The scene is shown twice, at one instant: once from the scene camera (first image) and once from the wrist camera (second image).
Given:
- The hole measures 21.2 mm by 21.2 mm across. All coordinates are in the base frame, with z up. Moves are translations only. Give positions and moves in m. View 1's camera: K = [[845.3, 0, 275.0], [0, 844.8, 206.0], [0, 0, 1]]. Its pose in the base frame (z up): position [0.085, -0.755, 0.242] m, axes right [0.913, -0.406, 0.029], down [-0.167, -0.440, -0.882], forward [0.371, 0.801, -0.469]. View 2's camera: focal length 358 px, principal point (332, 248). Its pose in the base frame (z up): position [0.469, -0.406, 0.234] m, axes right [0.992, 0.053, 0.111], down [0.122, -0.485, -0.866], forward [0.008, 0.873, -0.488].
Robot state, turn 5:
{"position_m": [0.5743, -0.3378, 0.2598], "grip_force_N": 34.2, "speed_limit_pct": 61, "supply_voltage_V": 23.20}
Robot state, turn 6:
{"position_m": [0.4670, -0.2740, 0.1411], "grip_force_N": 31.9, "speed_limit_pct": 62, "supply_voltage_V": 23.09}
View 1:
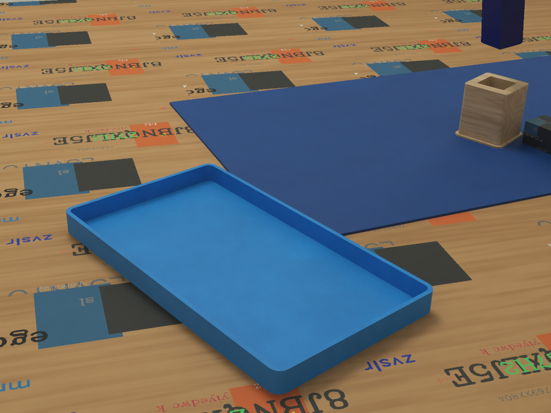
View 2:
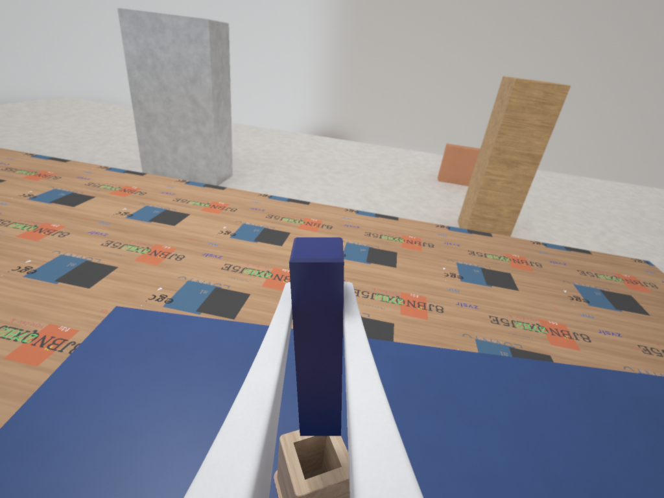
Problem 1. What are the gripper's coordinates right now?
[0.4670, -0.2740, 0.1411]

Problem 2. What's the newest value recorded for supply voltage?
23.09 V
